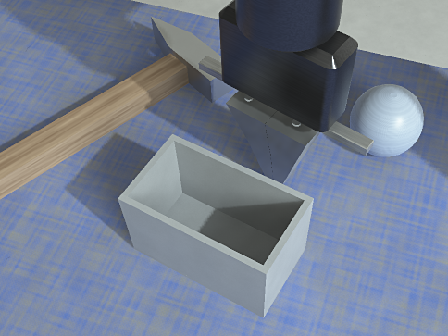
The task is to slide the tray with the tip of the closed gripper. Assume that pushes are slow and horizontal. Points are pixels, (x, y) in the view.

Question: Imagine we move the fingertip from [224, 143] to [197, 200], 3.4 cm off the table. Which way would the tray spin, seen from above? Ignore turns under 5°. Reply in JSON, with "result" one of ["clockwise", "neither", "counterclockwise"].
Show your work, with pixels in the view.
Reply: In the view, it goes mostly down.
The center of mass is at [217, 229]. Projected to the push's height, it's at [217, 221].
The push's line passes left of the center of mass.
Pushing down, left of the center of mass, turns it counterclockwise.
Answer: {"result": "counterclockwise"}
